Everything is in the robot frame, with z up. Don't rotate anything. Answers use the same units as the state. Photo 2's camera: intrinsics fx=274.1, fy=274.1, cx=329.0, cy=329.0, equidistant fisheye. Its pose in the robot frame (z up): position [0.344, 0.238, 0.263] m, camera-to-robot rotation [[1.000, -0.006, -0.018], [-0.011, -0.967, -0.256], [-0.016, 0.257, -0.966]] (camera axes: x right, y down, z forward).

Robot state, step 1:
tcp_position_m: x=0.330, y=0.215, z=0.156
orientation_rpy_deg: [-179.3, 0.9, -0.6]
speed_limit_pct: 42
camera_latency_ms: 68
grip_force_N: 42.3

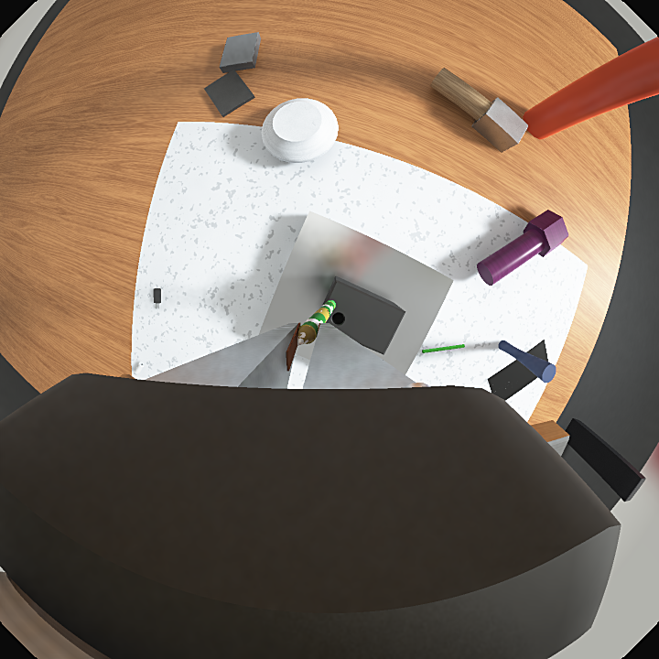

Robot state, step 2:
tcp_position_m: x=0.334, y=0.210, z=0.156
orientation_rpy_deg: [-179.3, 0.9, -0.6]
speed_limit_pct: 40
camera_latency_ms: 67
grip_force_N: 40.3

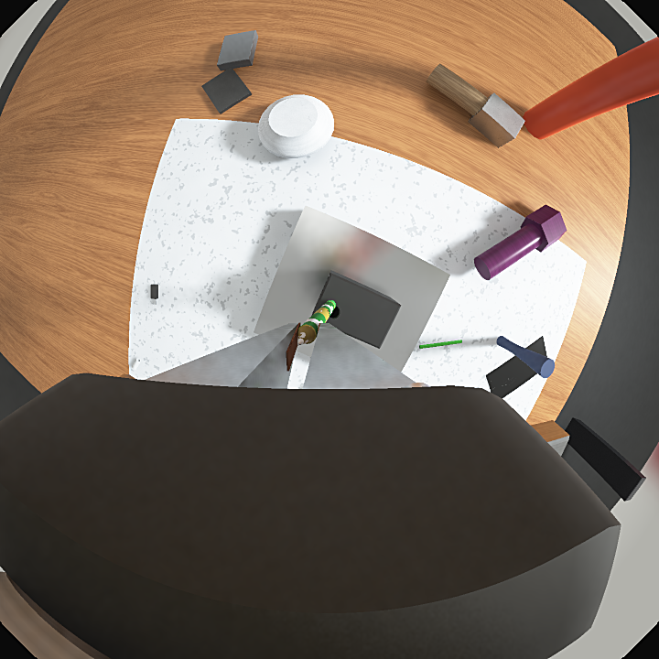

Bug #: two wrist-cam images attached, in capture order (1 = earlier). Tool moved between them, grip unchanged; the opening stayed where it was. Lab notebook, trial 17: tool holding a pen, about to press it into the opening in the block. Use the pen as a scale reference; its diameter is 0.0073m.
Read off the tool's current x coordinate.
0.334 m
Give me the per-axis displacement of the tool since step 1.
x=0.004, y=-0.005, z=0.000
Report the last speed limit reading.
40%
